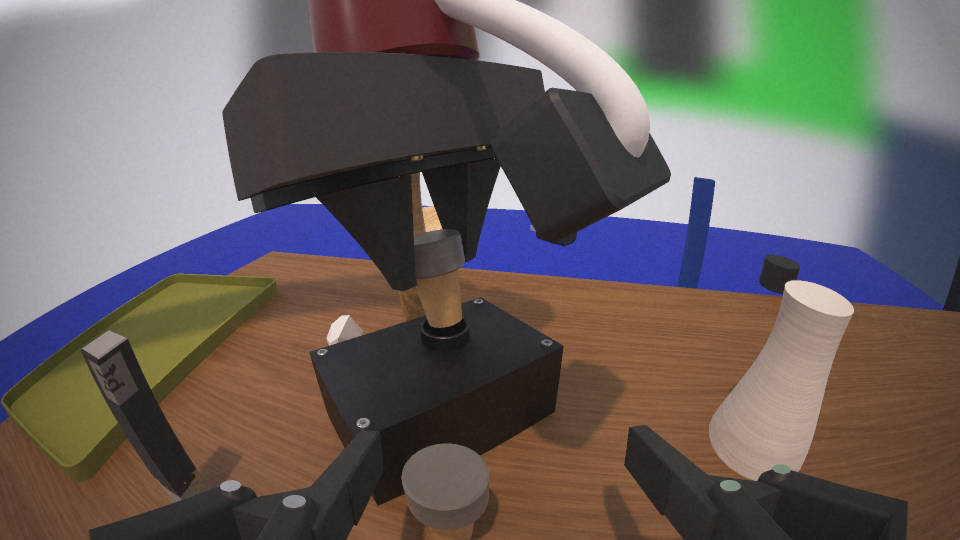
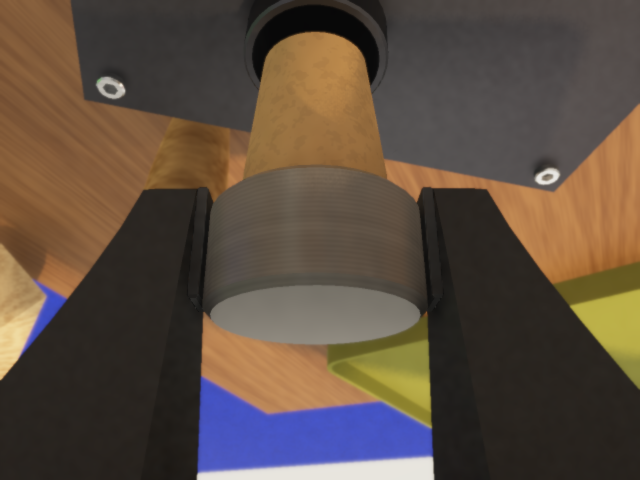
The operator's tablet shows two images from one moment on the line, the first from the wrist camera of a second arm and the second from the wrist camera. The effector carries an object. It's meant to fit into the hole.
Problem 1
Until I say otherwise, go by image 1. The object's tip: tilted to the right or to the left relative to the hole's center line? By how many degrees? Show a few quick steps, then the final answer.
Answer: Tip at (445, 320)
30 mm back along its center line: (432, 257)
If it were straight, that would be at (442, 258)
The difference has a component of 10.2 px to the left
At about 2.33 px/mm, that's 10.2 / 2.33 = 4.4 mm
Its tail end leans asin(4.4 / 30) = 8° that way, so its tip points to the right
Answer: 8° right
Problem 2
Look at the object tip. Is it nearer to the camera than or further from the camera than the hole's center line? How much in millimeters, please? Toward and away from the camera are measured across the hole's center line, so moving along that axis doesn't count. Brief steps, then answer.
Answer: Image 1: tip at (445, 320), hole at (444, 324)
Image 2: tip at (314, 70), hole at (315, 62)
Let g be the gap along the axis, d the offset away from image 1's camera, and s the offset to the right in image 1
s ≈ 0.6 mm
In image 1 it looks 2.2 mm out along the axis: 0.86 g + 0.5 d = 2.2
In image 2 it looks 0.0 mm across the axis (right is positive): -0.66 d - 0.75 s = 0.0
Solving: g = 3.0 mm, d = -0.7 mm
Answer: 0.7 mm nearer
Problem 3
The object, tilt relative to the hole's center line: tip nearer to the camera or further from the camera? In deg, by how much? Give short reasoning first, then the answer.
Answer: Tip at (445, 320)
30 mm back along its center line: (432, 257)
If it were straight, that would be at (442, 258)
The difference has a component of 2.4 px further from the camera
At about 0.8 px/mm, that's 2.4 / 0.8 = 3.0 mm
Its tail end leans asin(3.0 / 30) = 6° that way, so its tip points nearer to the camera
Answer: 6° nearer
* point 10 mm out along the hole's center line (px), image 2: (313, 106)
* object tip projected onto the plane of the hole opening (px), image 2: (315, 58)
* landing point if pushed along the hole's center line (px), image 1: (445, 325)
